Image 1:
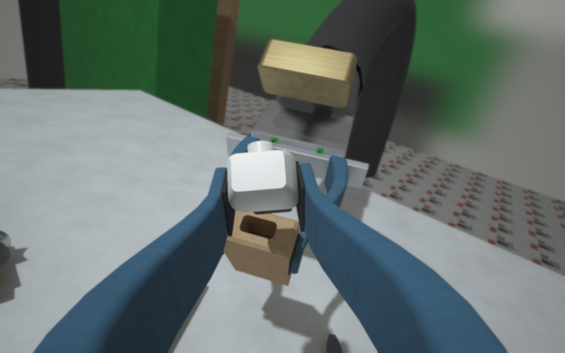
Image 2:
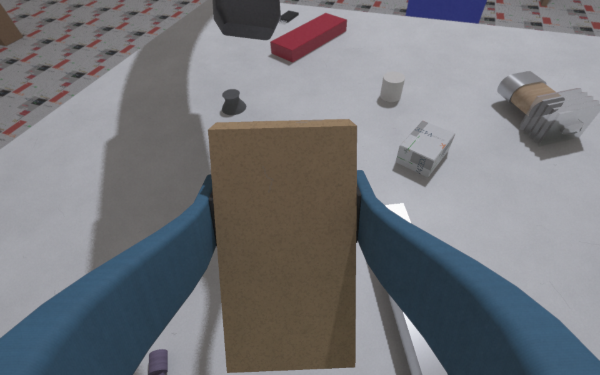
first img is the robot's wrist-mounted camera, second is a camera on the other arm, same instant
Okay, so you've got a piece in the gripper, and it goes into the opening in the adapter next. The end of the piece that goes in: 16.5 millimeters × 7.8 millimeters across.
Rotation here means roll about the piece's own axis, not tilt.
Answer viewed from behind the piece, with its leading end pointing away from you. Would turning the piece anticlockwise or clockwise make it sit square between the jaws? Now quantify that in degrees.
Clockwise, 1°
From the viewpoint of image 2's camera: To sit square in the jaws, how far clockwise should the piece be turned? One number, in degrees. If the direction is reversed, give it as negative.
-1
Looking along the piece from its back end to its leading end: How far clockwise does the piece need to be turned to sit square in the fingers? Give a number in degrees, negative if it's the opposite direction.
1
